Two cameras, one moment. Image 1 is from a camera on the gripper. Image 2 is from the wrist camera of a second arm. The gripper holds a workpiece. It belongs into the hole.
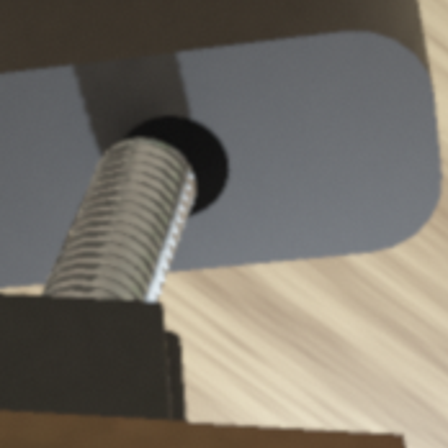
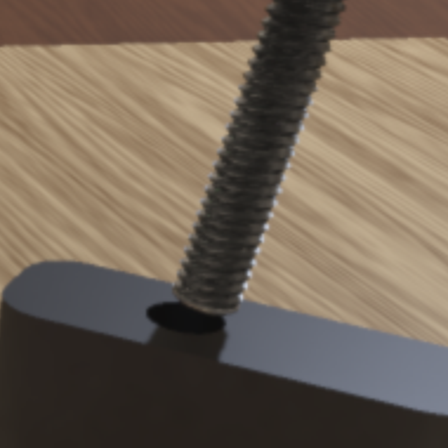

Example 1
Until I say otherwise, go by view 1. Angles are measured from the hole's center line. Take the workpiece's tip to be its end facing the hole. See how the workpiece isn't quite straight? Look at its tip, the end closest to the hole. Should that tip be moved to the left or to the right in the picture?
Left
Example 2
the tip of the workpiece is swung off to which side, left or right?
right
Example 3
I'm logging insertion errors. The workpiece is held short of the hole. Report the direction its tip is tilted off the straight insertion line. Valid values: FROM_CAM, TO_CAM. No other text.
TO_CAM
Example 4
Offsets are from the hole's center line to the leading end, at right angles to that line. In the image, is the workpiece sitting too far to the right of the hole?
No
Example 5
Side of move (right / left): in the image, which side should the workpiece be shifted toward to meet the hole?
Right
